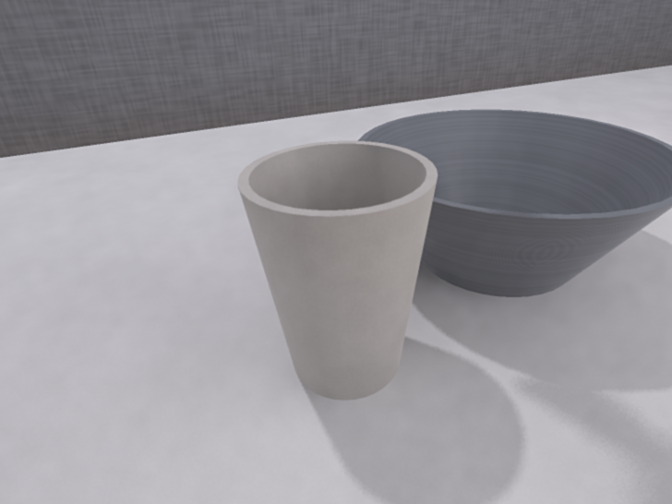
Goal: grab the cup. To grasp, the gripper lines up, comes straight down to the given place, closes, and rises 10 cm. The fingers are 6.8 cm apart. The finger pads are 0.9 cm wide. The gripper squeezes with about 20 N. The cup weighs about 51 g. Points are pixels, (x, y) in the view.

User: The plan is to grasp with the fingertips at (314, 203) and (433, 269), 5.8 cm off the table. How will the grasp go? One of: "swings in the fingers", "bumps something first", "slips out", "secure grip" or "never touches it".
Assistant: secure grip
